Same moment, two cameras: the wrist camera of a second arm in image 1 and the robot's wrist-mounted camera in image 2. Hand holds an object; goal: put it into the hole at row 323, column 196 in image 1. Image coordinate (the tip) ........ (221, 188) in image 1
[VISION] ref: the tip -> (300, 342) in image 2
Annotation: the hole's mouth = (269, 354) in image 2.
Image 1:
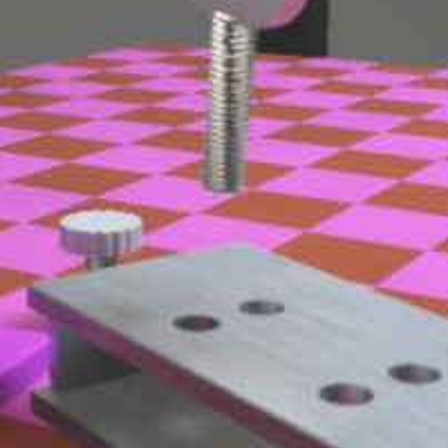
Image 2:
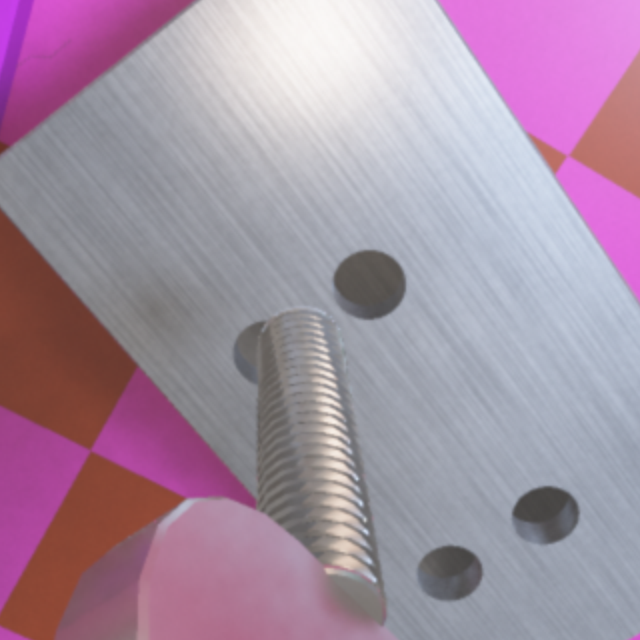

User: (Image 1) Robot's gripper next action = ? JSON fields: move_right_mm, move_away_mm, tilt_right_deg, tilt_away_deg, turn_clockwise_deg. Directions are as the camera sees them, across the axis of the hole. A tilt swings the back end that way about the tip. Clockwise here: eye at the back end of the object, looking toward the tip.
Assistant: {"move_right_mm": -4.2, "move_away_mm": -11.0, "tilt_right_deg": -3, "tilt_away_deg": 7, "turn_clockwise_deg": 0}
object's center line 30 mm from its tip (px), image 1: (235, 26)
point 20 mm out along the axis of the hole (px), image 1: (197, 214)
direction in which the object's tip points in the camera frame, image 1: [-0.06, 0.92, 0.39]
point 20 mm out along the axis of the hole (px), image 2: (257, 437)
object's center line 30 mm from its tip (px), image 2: (319, 593)
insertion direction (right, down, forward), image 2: [0.00, -0.30, 0.95]
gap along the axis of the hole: 2.21 cm
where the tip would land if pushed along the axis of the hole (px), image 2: (304, 267)
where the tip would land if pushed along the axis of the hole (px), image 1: (220, 303)

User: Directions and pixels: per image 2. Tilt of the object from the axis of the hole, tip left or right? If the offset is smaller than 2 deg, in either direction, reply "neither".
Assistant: left

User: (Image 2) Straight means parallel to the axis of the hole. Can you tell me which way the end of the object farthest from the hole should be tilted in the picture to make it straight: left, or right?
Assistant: Left
